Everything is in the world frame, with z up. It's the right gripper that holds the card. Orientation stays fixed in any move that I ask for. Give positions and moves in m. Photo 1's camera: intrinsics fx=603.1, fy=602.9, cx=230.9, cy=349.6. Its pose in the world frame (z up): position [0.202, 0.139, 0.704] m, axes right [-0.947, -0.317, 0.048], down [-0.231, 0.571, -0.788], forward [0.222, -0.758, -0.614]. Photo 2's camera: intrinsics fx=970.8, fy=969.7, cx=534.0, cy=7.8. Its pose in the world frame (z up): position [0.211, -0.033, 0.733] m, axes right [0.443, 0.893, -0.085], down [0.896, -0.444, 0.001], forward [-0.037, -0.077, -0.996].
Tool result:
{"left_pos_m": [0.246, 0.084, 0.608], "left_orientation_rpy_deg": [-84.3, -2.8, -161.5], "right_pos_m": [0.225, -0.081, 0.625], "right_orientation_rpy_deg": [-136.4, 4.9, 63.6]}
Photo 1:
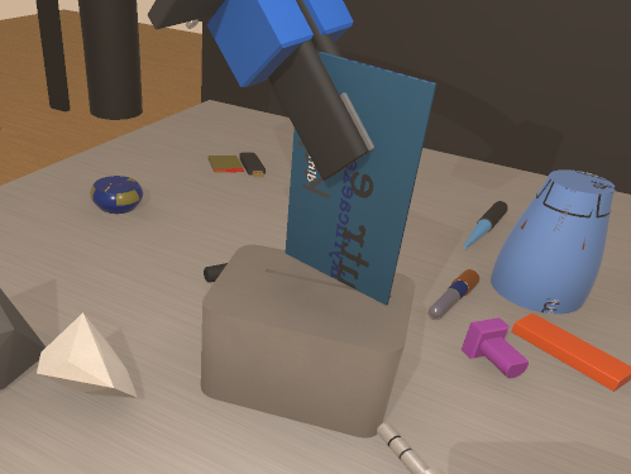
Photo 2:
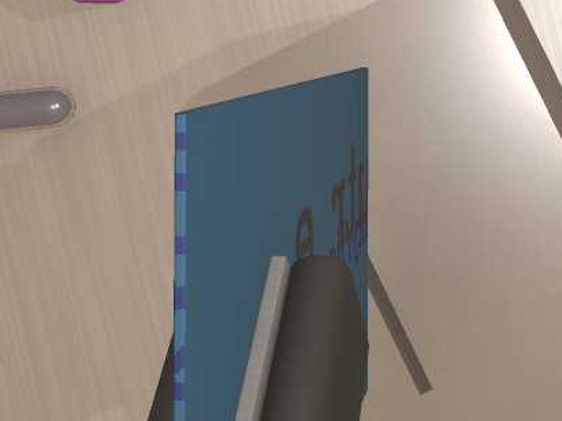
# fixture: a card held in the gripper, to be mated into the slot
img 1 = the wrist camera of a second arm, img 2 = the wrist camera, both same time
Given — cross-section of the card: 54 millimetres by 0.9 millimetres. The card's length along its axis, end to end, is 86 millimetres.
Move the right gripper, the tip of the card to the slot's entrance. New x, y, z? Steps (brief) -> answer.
Now at [0.225, -0.081, 0.625]
Move by [0.003, -0.005, -0.006]
x: 0.225 + 0.003 = 0.228
y: -0.081 - 0.005 = -0.086
z: 0.625 - 0.006 = 0.619
Answer: [0.228, -0.086, 0.619]
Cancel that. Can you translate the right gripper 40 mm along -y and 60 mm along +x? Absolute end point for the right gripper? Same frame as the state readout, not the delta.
[0.285, -0.121, 0.625]
